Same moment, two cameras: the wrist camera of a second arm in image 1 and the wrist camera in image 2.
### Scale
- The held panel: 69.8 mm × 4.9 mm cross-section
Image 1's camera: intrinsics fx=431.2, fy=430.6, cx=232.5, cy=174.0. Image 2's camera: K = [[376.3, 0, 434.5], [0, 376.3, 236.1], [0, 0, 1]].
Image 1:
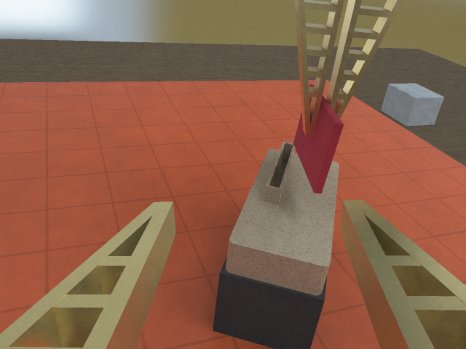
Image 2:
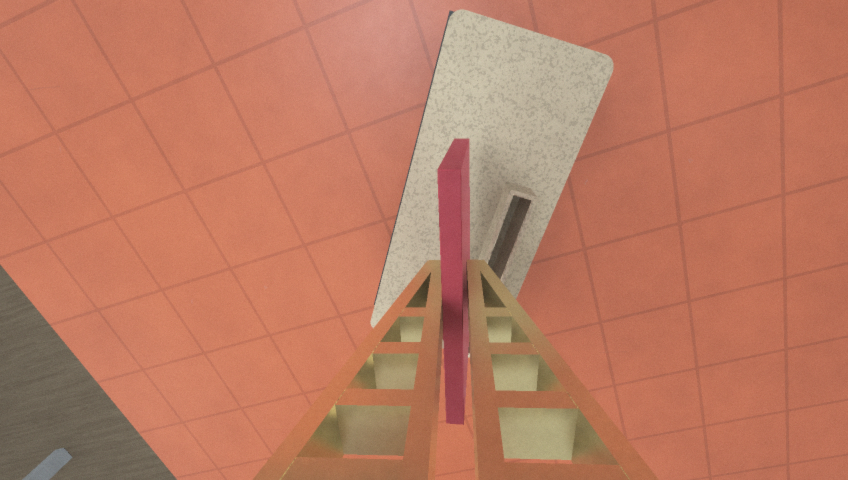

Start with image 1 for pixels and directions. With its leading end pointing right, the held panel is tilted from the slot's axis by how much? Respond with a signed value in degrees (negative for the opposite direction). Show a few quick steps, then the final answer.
Leading end at [305, 166]
30 mm back along its center line: [317, 126]
If it were straight, that would be at [314, 125]
The difference has a component of 2.9 px right
At about 1.57 px/mm, that's 2.9 / 1.57 = 1.8 mm
Its rear end leans asin(1.8 / 30) = 3° that way, so its leading end points left
Answer: -3
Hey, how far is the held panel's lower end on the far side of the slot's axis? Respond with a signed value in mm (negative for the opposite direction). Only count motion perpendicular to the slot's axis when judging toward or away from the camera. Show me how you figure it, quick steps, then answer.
Image 1: leading end at [305, 166], slot at [282, 162]
Image 2: leading end at [462, 240], slot at [490, 282]
Let g be the gap along the axis, d the offset away from image 1's camera, and s the offset to the right in image 1
s ≈ 16.4 mm
In image 1 it looks 0.5 mm out along the axis: 0.89 g + 0.46 d - 0.01 s = 0.5
In image 2 it looks -15.8 mm out along the axis: 0.48 g + 0.79 d - 0.37 s = -15.8
Solving: g = 10.4 mm, d = -18.6 mm
Answer: -18.6
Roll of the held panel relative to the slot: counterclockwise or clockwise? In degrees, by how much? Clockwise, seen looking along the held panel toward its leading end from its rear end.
Counterclockwise, 18°
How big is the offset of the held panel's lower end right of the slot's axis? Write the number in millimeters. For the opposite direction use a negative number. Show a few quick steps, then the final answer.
Leading end at [305, 166], slot at [282, 162]
Gap along the axis ≈ 10.3 mm
Pushed straight in, it lands at [302, 179]
Its miss has a component of 23.2 px right
Scale that way ≈ 1.41 px/mm
Offset = 23.2 / 1.41 = 16.5 mm
Answer: 16.5
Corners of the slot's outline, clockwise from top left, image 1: [285, 142], [293, 144], [279, 187], [269, 185]
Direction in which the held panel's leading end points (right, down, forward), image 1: [-0.17, 0.86, 0.48]
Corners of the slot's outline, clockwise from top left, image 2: [513, 195], [531, 200], [470, 354], [455, 350]
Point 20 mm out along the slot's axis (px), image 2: [495, 309]
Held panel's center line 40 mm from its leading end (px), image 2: [454, 301]
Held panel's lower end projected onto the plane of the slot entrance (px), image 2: [462, 229]
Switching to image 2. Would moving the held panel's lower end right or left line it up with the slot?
Right
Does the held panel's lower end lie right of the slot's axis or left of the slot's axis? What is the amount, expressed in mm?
Left, 8.3 mm
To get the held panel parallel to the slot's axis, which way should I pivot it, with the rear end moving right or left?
Right
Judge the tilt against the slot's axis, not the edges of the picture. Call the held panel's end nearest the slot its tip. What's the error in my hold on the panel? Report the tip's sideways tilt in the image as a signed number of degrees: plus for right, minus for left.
4°
